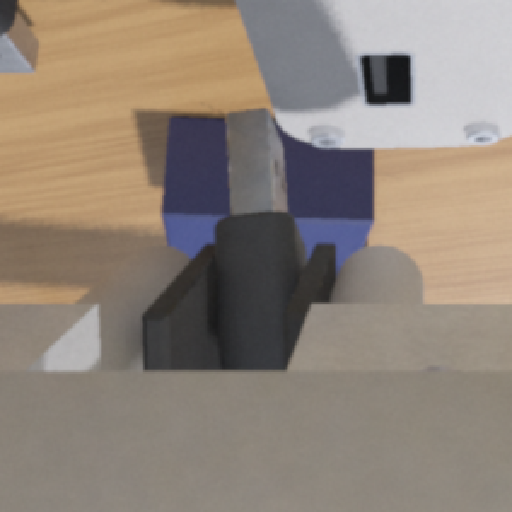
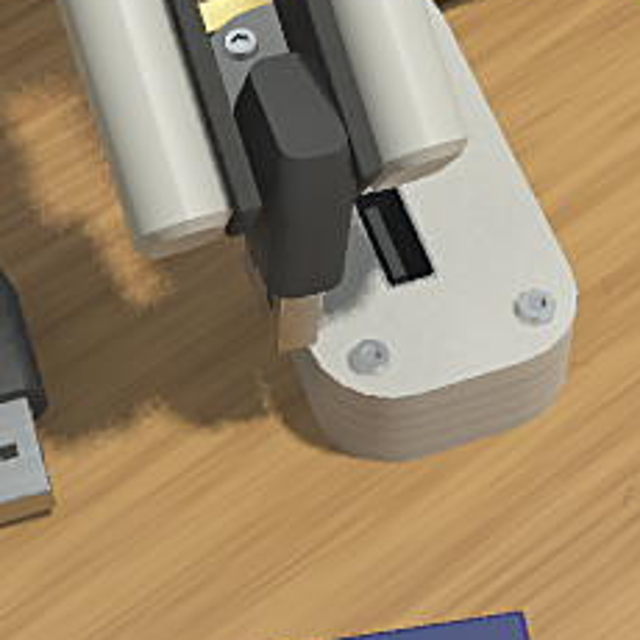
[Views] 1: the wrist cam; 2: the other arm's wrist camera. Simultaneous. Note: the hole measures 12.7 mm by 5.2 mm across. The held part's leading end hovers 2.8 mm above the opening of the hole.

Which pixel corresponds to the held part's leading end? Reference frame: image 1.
[255, 129]

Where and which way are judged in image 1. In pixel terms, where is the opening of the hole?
[387, 80]

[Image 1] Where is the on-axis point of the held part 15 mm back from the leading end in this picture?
[264, 261]

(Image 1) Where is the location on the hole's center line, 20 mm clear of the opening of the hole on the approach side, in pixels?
[388, 264]

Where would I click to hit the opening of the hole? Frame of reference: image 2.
[392, 235]

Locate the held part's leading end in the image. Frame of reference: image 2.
[279, 303]

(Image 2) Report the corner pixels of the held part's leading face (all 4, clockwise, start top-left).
[242, 263], [282, 254], [318, 344], [277, 354]

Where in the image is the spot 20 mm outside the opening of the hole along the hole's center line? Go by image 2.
[393, 120]

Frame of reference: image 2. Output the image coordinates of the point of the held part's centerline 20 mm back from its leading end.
[290, 185]

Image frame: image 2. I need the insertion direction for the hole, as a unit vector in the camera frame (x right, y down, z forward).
[0.03, 0.56, 0.83]

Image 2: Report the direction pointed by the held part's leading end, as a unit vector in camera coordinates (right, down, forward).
[-0.06, 0.58, 0.81]

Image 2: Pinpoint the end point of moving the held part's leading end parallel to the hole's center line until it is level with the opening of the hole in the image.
[281, 318]

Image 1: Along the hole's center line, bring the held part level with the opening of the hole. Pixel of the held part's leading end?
[256, 106]

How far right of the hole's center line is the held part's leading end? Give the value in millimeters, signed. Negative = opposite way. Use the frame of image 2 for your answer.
-12.4

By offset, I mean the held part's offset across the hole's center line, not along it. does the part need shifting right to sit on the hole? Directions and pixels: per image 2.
yes

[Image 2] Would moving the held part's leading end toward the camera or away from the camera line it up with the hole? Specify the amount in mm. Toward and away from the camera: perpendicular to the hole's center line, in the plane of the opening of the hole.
10.1 mm away

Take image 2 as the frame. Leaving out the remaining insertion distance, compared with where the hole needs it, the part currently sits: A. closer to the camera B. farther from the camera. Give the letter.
A

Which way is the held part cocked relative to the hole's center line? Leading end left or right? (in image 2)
Left

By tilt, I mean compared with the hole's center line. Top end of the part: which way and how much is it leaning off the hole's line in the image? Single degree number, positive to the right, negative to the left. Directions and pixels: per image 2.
6°

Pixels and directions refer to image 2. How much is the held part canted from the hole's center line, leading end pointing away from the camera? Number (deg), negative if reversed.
-1

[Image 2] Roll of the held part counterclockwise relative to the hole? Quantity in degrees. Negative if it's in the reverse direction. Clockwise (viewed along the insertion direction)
0
